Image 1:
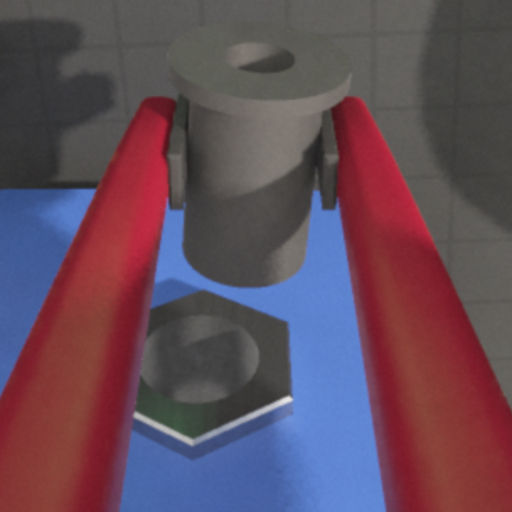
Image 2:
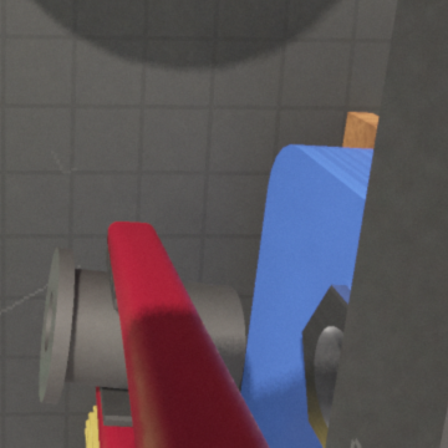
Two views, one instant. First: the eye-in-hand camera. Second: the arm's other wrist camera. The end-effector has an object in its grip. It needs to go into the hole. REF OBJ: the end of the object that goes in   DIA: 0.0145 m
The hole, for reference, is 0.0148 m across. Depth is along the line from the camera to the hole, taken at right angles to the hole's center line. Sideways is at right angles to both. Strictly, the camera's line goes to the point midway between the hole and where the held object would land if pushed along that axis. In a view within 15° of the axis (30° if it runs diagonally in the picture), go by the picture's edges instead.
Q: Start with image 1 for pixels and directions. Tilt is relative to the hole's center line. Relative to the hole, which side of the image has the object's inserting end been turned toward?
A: Left
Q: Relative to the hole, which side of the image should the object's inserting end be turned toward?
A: Right
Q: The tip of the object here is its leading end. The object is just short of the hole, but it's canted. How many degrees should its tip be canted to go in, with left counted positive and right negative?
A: -4°
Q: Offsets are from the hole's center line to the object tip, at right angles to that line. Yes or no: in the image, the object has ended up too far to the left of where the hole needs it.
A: No
